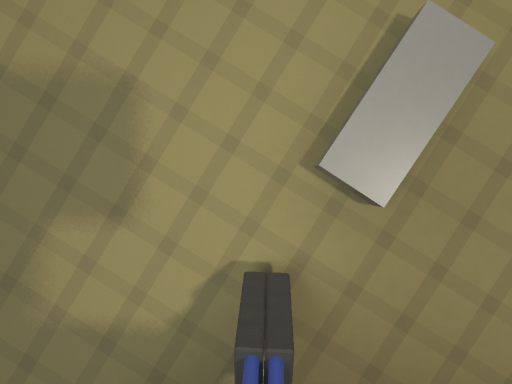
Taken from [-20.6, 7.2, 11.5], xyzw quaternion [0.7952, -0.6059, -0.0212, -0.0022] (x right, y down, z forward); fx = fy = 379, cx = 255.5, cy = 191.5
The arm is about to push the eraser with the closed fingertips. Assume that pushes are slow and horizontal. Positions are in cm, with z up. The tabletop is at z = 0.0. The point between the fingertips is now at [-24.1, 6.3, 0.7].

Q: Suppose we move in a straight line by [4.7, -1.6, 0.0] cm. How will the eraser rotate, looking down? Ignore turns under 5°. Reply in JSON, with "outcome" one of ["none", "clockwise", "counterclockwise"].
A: {"outcome": "none"}
